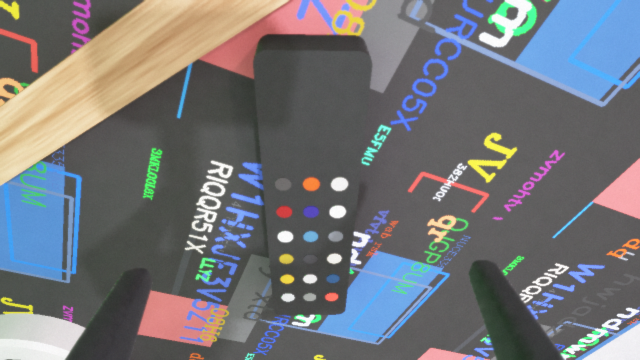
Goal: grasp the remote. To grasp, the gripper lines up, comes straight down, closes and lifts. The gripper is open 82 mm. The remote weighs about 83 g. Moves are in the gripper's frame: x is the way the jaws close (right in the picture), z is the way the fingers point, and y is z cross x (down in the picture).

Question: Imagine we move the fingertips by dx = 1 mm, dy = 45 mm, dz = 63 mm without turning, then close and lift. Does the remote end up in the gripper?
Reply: No.
